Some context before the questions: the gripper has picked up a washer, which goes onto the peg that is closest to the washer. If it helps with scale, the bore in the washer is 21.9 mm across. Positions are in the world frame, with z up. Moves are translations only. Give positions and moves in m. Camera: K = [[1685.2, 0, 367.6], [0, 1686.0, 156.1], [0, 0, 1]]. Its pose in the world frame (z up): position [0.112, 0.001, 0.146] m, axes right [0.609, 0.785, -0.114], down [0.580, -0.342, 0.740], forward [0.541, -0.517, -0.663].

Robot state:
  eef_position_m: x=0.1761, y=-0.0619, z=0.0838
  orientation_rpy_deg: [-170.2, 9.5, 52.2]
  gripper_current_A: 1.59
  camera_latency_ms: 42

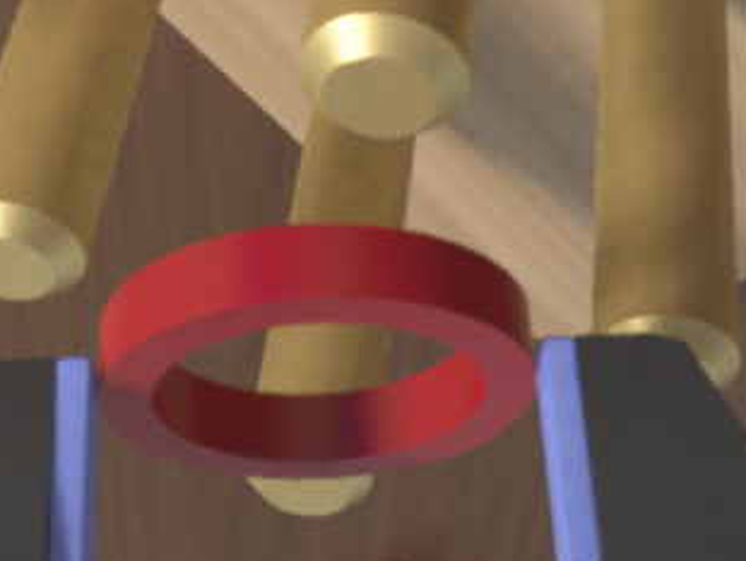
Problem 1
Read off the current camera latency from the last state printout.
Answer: 42 ms

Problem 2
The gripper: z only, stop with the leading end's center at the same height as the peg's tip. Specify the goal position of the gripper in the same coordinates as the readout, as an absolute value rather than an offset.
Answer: x=0.1761, y=-0.0619, z=0.0706
